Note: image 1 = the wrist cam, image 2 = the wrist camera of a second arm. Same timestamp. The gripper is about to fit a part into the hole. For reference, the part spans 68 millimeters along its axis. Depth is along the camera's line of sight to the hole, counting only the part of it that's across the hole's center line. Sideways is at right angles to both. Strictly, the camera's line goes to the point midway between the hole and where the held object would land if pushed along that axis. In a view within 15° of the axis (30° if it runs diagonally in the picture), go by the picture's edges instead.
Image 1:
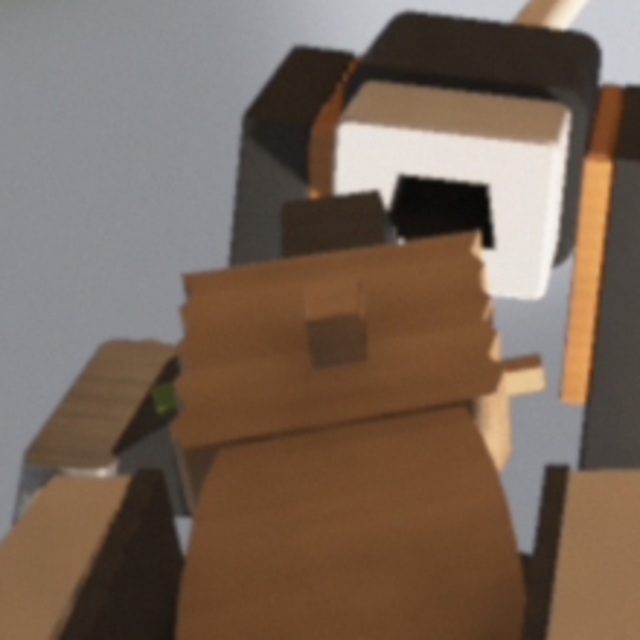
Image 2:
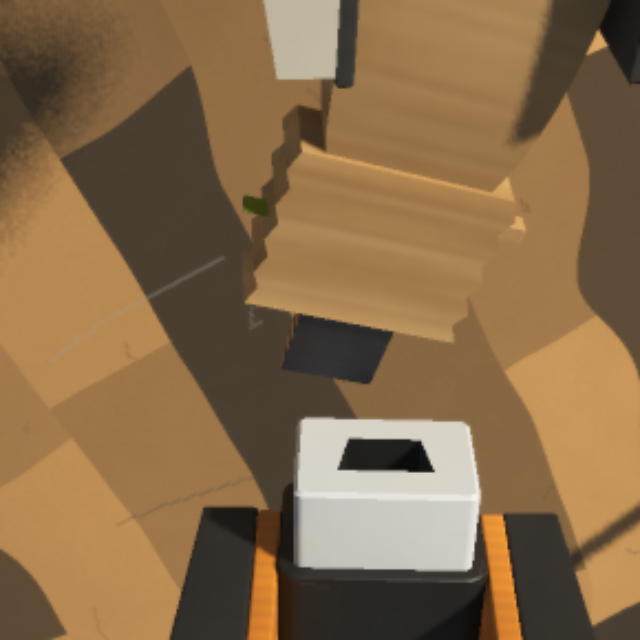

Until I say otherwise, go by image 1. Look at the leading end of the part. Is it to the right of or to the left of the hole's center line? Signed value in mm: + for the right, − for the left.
-7
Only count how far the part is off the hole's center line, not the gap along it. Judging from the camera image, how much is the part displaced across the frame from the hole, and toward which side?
7 mm toward the left
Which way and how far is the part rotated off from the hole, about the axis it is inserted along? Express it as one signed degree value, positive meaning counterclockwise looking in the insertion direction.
+7°
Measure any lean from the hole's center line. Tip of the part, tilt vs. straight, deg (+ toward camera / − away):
6°
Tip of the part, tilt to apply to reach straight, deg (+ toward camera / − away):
-6°
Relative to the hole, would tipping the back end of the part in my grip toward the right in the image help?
No
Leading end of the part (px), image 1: x=335, y=222
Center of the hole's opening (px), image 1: x=441, y=211
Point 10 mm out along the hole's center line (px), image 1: x=414, y=270
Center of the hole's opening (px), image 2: x=385, y=454
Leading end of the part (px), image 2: x=323, y=358
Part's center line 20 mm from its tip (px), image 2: x=397, y=175
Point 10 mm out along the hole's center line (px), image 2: x=390, y=360
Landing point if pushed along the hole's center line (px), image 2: x=321, y=439
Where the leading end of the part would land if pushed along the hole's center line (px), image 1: x=364, y=173
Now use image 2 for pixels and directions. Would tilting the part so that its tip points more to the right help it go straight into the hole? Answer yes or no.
yes
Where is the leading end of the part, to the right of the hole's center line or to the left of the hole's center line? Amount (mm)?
6 mm left
